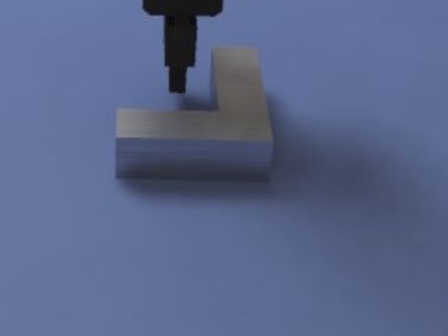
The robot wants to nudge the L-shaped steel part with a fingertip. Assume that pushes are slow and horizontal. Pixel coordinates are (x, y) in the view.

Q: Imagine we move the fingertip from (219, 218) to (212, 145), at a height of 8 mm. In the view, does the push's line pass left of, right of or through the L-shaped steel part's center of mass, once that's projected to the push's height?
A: Through it

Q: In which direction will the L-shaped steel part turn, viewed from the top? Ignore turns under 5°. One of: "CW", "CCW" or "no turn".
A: no turn
